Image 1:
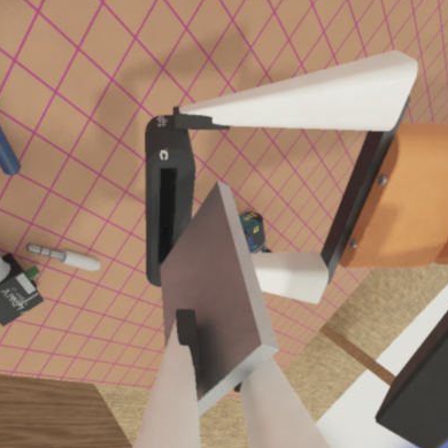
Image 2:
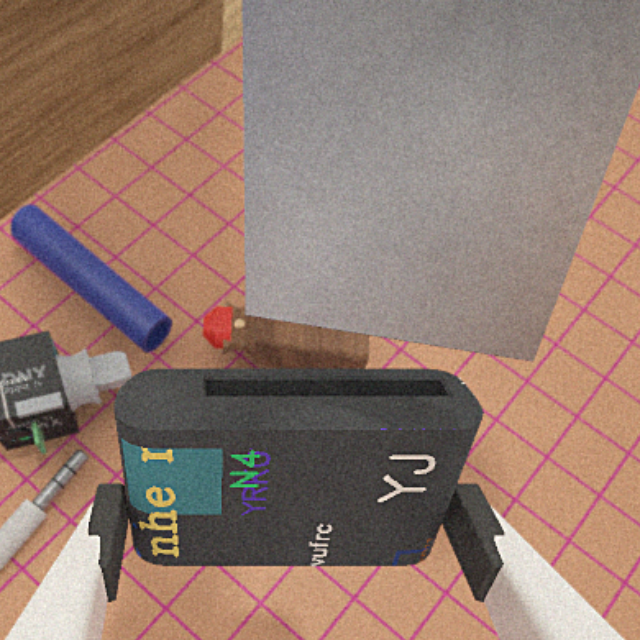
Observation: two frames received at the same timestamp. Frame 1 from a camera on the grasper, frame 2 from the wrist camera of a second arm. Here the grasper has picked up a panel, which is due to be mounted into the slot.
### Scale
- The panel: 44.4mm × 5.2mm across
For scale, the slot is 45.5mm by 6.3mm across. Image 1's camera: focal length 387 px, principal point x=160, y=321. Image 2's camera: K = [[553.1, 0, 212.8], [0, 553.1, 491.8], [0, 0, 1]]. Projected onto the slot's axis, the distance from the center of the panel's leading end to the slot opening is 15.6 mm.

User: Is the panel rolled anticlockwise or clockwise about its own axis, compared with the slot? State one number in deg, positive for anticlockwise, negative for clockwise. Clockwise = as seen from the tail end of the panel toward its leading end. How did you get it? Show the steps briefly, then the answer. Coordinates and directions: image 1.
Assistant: Across its leading end, its midline runs from x=185, y=227 to x=197, y=232
Matched to the slot, that would run from x=185, y=230 to x=198, y=230
So it's rolled about 26° clockwise
=> -26

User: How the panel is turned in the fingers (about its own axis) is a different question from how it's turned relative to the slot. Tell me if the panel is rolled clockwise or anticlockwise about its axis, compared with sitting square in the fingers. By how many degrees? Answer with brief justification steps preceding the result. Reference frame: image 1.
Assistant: Across its leading end, its midline runs from x=185, y=227 to x=197, y=232
Square in the fingers, that would run from x=185, y=230 to x=198, y=230
So it's rolled about 26° clockwise
=> clockwise, 26 degrees

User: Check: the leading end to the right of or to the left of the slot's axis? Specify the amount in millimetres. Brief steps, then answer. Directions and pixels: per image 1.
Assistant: Leading end at x=191, y=230, slot at x=166, y=220
Gap along the axis ≈ 15.6 mm
Pushed straight in, it lands at x=188, y=209
Its miss has a component of 22.8 px to the right
Scale that way ≈ 2.36 px/mm
Offset = 22.8 / 2.36 = 9.7 mm
=> right, 9.7 mm

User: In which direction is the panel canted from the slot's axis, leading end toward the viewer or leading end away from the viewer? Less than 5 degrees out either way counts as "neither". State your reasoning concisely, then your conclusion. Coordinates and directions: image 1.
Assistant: If it were straight, the panel would be seen about 33° from end-on
It's seen about 36° from end-on
Its tail end leans 36 - 33 = 3° away from the viewer, so its leading end points toward the viewer
=> neither

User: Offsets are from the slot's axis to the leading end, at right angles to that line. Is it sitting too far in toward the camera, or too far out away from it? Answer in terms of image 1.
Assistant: Too far in toward the camera
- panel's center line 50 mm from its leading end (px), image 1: x=207, y=327
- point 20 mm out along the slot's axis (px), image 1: x=168, y=247
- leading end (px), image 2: x=380, y=329
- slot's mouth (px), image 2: x=325, y=385
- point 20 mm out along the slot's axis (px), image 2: x=342, y=280
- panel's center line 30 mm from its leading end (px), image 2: x=418, y=100
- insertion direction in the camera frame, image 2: [0.00, 0.74, 0.67]
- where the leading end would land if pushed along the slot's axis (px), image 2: x=362, y=412

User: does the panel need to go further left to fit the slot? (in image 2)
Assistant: yes

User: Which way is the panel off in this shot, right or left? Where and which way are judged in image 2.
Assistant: It's off to the right.
